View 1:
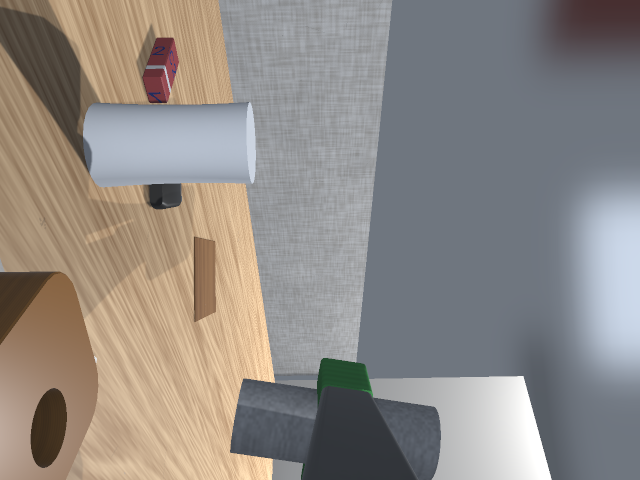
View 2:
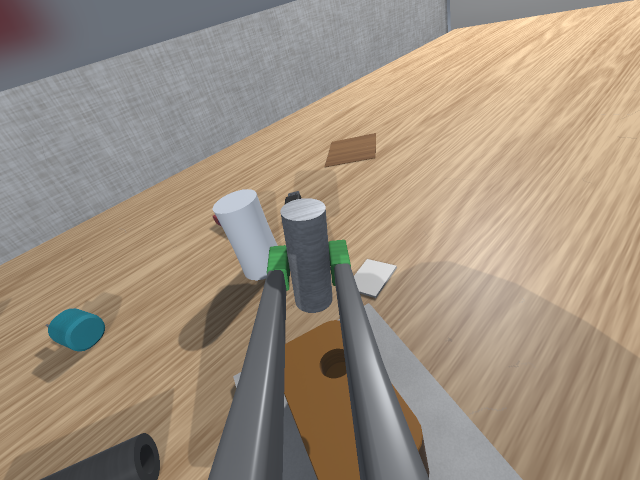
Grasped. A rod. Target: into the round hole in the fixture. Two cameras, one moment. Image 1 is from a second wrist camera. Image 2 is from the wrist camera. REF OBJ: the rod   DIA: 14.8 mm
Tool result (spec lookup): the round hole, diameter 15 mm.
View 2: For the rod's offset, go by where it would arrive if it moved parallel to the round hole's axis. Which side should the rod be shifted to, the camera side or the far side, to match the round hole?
The camera side, 3.8 mm.
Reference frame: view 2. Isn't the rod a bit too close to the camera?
No
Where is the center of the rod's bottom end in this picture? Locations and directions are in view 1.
(237, 414)
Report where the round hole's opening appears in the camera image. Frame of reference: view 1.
(49, 427)
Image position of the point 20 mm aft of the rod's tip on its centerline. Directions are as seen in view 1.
(333, 428)
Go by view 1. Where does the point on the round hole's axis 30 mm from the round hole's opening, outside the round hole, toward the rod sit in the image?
(201, 424)
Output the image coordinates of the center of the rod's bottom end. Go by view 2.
(313, 299)
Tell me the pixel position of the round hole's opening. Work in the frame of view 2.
(335, 362)
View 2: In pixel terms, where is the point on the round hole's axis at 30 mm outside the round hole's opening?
(318, 317)
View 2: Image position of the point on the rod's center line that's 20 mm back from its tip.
(309, 258)
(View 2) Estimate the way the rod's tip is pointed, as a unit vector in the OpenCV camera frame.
[0.08, 0.82, 0.56]
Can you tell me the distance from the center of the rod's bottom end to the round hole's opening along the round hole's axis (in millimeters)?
36.5
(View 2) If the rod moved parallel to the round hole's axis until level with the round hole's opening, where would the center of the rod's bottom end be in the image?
(335, 355)
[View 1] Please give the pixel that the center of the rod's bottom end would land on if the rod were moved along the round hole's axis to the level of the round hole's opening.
(58, 417)
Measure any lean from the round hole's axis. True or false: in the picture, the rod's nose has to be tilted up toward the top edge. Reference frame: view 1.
False
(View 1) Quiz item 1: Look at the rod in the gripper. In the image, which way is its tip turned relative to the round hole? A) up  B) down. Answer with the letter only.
A
